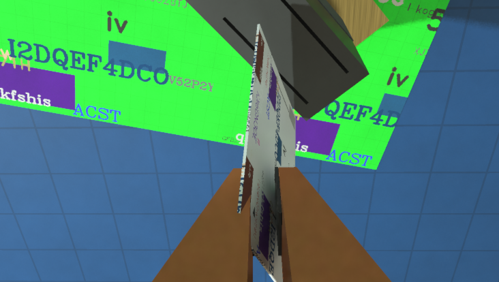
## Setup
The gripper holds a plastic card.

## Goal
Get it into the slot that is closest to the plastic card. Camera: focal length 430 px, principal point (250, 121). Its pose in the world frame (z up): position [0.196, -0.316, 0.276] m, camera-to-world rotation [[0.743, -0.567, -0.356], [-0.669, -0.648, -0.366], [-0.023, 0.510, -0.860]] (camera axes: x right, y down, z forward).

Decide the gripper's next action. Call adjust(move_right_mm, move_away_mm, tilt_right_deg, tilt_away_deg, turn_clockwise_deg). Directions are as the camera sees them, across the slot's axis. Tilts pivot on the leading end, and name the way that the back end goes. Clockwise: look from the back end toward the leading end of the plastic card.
adjust(-4.3, -2.4, 4, -17, -25)
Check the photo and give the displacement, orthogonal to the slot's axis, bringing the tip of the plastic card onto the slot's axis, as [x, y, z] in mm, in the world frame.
[-1.9, 4.6, 0.0]
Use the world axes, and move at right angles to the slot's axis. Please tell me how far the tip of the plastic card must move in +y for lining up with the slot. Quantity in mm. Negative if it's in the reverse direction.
+4.6
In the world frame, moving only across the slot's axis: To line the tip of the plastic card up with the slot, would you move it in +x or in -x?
-x
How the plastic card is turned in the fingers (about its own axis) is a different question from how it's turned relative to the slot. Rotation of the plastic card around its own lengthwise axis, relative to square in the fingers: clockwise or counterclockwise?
Counterclockwise
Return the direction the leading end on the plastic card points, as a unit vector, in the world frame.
[0.24, 0.19, -0.95]
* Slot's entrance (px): (267, 63)
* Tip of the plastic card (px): (278, 74)
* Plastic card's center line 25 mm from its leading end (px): (276, 118)
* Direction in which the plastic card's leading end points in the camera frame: [0.07, -0.75, 0.66]
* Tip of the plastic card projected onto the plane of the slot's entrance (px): (277, 67)
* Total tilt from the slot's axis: 18 degrees
